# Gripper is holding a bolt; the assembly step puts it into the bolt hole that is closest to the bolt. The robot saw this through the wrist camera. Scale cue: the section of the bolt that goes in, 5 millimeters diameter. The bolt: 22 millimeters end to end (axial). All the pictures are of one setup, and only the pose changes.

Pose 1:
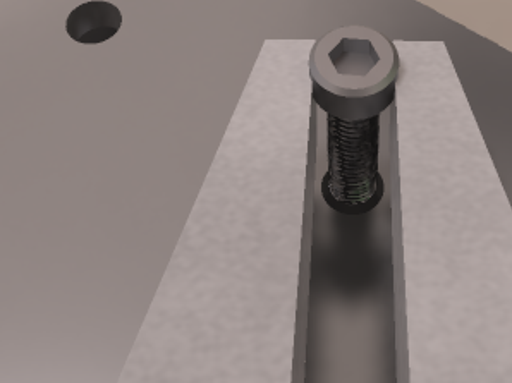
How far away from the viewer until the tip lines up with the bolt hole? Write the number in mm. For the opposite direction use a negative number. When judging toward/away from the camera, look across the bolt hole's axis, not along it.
0.0

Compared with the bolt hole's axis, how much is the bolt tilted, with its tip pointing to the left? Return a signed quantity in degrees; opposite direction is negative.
0

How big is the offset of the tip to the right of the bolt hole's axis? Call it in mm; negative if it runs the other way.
0.0

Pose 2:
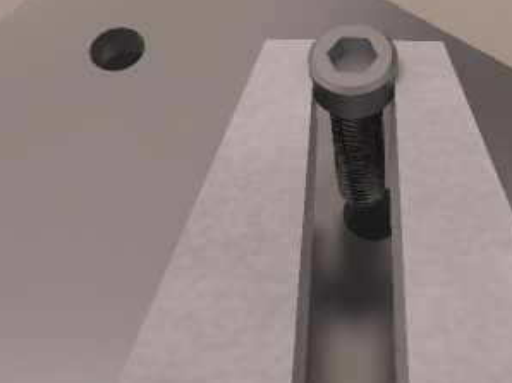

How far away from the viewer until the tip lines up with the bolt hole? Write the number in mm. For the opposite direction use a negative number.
-1.0

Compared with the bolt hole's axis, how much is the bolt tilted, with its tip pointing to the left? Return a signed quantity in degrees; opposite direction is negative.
-2

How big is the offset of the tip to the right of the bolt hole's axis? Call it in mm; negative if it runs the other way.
-1.3

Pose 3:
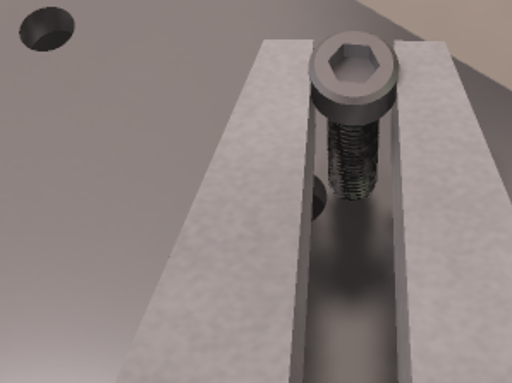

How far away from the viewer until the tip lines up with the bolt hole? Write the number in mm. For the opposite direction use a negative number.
-0.1

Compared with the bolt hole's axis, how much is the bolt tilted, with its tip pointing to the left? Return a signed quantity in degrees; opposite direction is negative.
0

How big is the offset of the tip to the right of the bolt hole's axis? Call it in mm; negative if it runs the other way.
5.9
